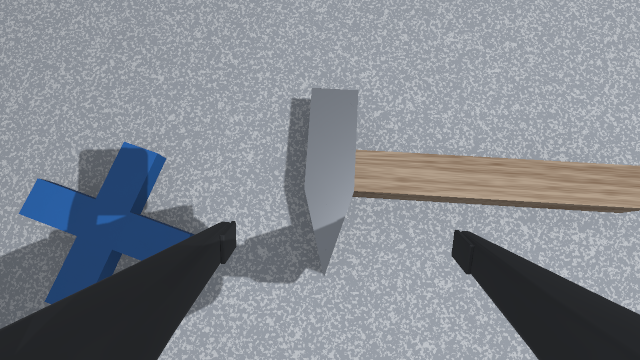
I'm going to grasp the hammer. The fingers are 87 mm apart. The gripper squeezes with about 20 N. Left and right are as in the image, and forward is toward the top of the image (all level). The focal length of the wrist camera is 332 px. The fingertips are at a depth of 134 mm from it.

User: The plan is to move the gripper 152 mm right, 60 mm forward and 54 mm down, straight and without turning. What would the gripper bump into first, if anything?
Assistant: Nothing

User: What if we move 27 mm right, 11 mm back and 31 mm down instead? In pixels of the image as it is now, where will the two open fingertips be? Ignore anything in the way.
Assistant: (307, 260) and (487, 267)
